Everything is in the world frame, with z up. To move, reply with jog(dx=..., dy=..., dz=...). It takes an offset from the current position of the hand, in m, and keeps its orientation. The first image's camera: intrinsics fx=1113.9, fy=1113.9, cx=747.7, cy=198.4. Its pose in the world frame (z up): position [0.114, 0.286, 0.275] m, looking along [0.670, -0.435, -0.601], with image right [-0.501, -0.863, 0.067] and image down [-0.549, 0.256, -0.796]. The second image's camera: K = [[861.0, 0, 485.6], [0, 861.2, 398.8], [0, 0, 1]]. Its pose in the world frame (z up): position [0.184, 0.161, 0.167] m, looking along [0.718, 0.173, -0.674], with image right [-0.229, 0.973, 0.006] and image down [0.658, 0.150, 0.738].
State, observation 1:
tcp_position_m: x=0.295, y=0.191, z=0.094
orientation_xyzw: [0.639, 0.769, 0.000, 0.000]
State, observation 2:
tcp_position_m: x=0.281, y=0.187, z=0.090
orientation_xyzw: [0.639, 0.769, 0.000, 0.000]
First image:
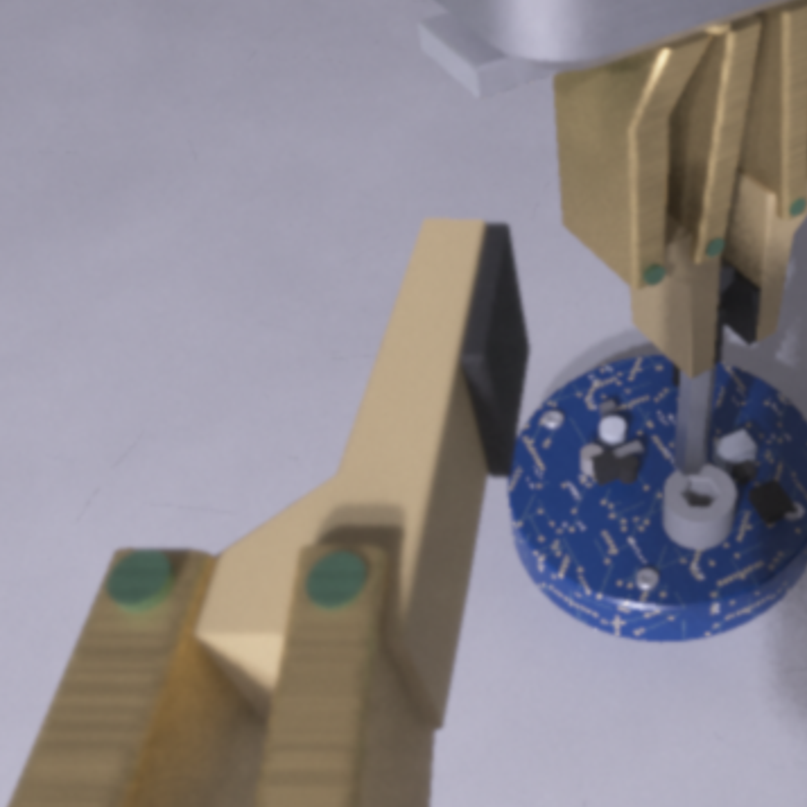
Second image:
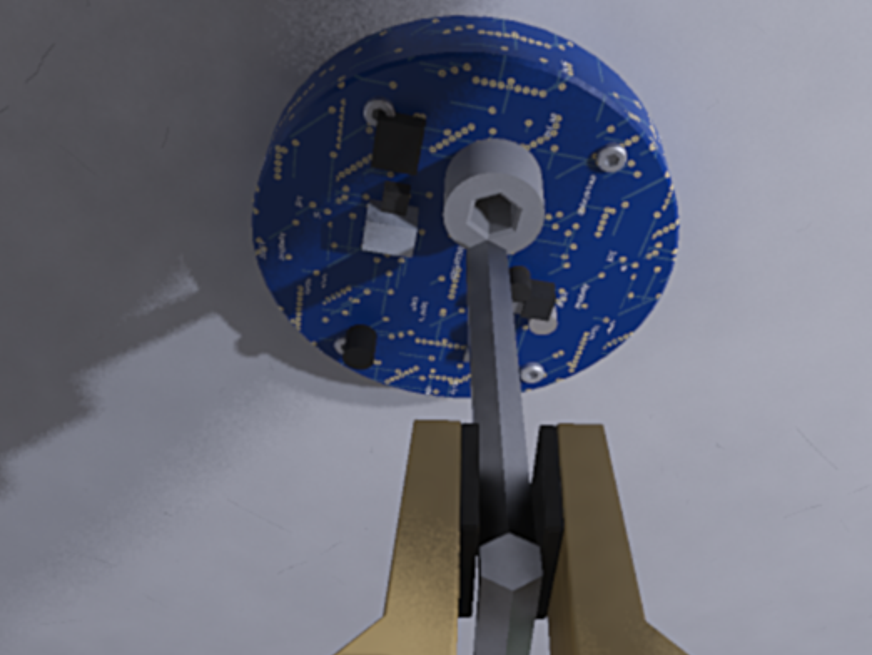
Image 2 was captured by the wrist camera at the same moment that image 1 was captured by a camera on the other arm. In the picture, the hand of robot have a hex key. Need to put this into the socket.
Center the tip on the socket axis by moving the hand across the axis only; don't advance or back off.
jog(dx=-0.007, dy=0.000, dz=0.000)
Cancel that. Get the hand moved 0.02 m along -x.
jog(dx=-0.020, dy=0.000, dz=0.000)
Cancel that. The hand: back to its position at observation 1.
jog(dx=0.014, dy=0.004, dz=0.004)
